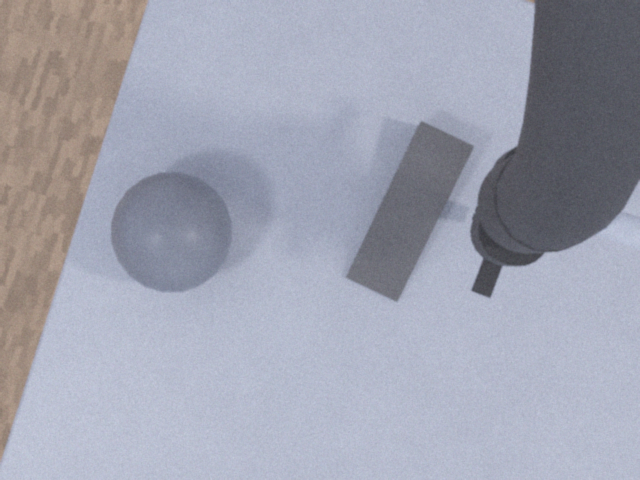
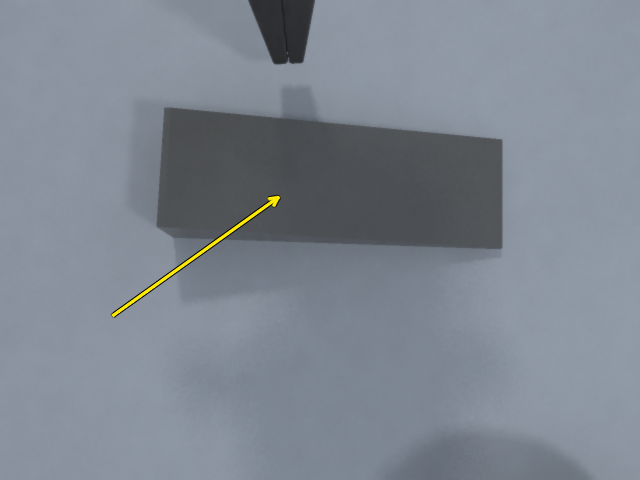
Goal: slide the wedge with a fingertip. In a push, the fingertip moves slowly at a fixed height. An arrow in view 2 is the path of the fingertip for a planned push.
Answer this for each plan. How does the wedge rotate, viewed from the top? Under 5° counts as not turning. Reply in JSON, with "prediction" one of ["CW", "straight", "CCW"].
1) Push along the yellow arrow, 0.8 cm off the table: {"prediction": "CW"}
